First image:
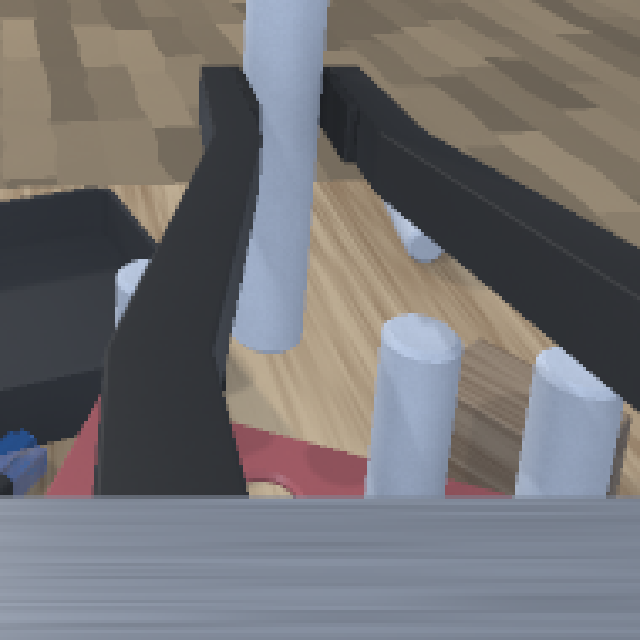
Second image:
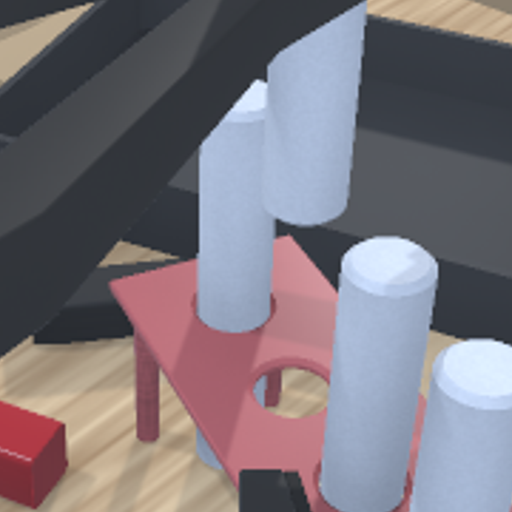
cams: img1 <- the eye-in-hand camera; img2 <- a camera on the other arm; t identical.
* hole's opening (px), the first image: [266, 500]
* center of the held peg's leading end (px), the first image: [264, 335]
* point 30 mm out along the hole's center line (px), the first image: [274, 372]
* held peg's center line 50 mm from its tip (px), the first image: [280, 91]
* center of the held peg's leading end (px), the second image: [303, 205]
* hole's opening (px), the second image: [293, 386]
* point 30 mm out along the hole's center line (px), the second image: [303, 250]
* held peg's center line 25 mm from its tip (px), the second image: [313, 67]
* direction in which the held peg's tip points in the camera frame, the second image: [0.02, 0.75, 0.66]
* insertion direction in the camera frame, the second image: [0.02, 0.75, 0.66]
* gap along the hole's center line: 37 mm
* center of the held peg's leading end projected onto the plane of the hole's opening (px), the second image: [290, 377]
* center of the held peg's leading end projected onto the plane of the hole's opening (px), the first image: [254, 494]

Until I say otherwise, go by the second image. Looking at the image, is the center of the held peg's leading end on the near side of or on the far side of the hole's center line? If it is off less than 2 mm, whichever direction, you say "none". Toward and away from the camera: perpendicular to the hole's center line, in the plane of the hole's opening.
far side

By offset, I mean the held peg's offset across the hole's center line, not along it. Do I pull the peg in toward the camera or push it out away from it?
Pull it in toward the camera, 3 mm.

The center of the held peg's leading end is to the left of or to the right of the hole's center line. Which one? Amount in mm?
left, 1 mm

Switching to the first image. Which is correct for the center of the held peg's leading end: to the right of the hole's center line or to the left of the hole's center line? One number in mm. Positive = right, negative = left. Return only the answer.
-2

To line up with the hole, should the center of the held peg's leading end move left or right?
right
